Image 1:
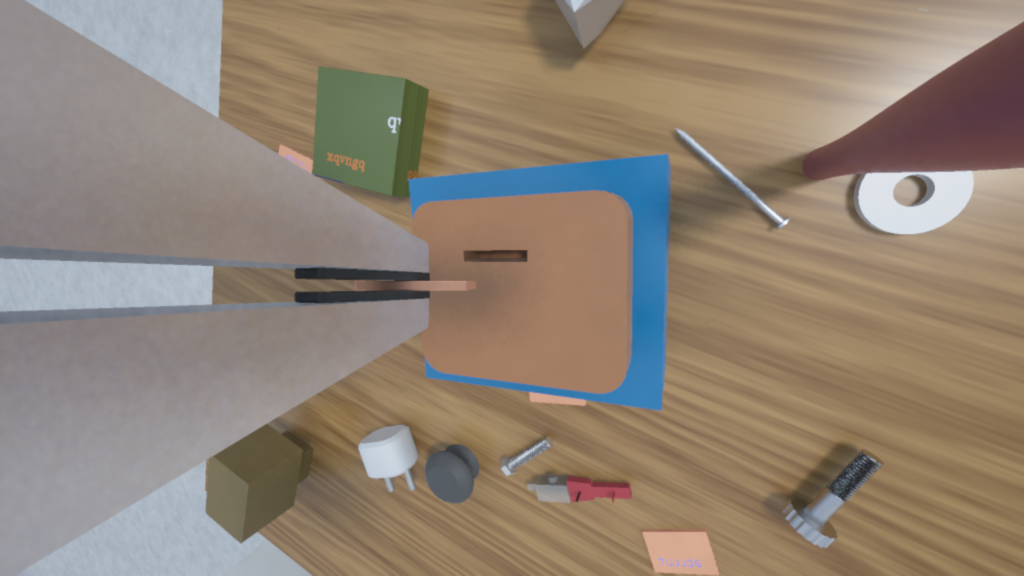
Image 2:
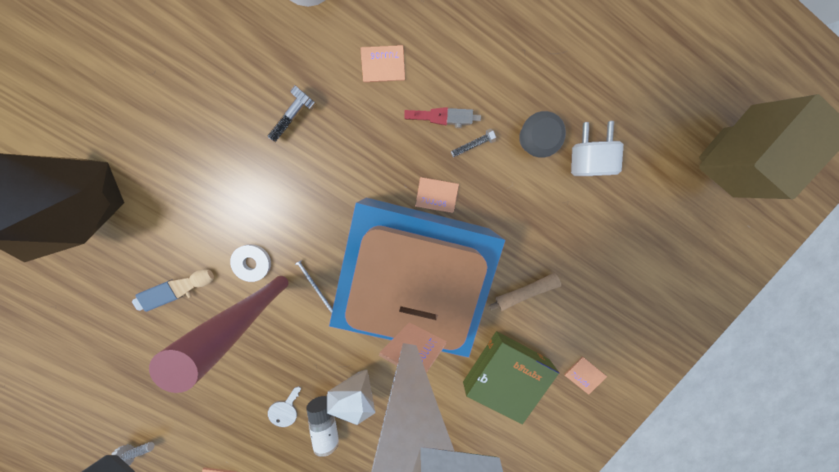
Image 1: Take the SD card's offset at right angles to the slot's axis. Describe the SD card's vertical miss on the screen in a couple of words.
Too far down
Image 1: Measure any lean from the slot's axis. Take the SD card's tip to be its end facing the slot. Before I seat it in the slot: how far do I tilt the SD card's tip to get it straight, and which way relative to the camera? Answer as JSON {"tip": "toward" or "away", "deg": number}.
{"tip": "toward", "deg": 27}
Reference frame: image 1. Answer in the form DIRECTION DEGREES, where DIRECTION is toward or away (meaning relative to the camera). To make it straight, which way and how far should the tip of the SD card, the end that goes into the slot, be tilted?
toward 27
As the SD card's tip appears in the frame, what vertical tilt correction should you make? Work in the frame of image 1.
Tip tilted up
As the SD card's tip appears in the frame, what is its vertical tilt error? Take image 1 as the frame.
Tip tilted down
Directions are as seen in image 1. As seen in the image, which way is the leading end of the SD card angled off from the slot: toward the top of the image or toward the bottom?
bottom
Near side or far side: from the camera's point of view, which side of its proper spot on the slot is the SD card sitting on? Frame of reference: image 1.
Far side
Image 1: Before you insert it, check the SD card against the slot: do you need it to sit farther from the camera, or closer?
Closer
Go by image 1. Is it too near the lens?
No
